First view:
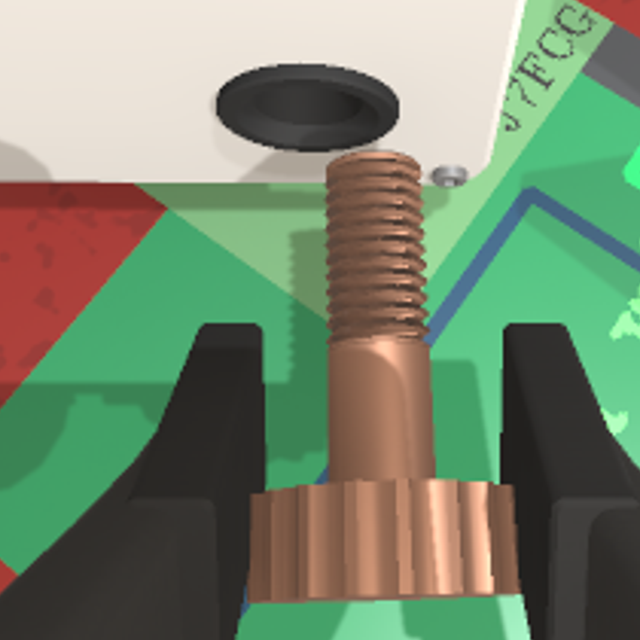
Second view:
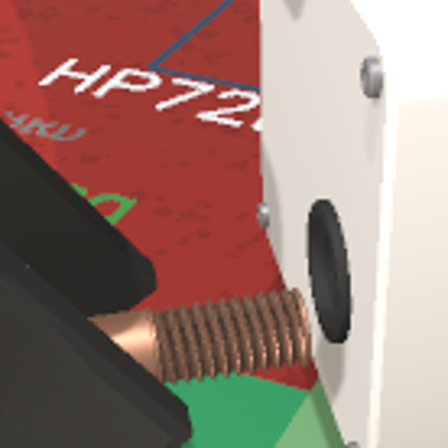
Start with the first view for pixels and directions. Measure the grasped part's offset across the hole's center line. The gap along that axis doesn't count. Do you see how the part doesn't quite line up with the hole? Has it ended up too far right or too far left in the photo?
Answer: It's ended up too far right.
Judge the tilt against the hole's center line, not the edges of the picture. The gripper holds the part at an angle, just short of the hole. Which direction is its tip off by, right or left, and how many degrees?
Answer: Left, 2 degrees
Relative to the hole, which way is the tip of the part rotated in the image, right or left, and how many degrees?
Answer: Left, 2 degrees
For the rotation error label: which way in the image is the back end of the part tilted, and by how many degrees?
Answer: Right, 2°
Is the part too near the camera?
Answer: No
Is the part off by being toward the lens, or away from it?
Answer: Away from the lens, 3.3 mm.
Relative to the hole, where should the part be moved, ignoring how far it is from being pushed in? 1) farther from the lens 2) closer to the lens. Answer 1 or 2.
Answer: 2
